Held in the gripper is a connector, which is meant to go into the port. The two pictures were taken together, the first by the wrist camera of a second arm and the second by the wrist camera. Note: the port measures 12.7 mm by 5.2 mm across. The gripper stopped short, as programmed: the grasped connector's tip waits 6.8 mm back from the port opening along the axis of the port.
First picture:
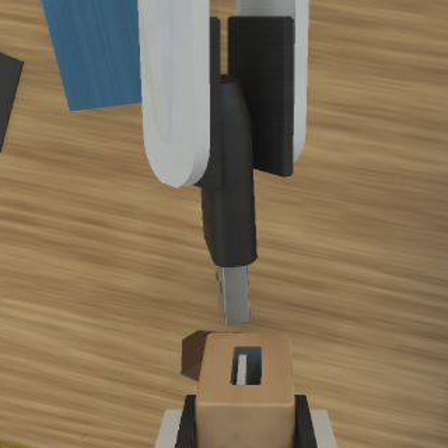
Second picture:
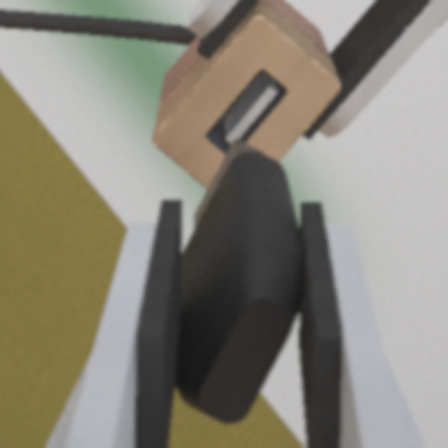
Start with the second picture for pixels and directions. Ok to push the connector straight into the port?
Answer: No. Twist the connector 12° clockwise, as seen from its tail end. Shift the connector 2.9 mm to the right and 7.3 mm toward the viewer. Then guide it straight in.
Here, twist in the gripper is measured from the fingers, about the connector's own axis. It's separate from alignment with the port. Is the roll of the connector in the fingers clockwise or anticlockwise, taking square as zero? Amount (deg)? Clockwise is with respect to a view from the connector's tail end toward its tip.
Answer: clockwise, 27°
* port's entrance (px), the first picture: (246, 364)
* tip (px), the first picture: (232, 309)
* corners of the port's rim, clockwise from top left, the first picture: (233, 346), (262, 346), (261, 385), (230, 384)
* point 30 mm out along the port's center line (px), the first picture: (245, 200)
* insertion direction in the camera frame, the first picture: [0.01, 0.99, 0.17]
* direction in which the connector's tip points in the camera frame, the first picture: [0.05, 0.98, 0.17]
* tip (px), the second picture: (228, 184)
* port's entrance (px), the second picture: (246, 113)
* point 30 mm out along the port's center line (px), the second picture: (252, 194)
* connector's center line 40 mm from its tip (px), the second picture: (244, 343)
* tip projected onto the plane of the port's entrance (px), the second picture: (228, 166)
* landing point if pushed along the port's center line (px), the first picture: (233, 343)
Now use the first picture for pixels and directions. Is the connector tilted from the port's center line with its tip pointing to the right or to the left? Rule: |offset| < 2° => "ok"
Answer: right
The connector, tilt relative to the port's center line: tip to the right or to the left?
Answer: right
